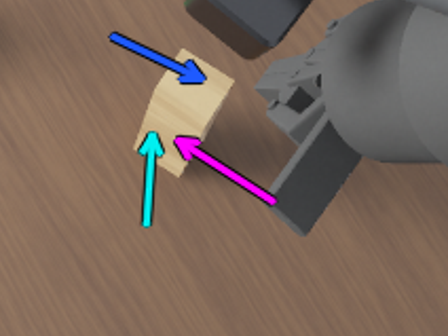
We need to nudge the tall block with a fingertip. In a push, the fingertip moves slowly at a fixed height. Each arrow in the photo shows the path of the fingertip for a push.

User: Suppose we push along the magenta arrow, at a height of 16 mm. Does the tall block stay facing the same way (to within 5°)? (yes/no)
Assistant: yes
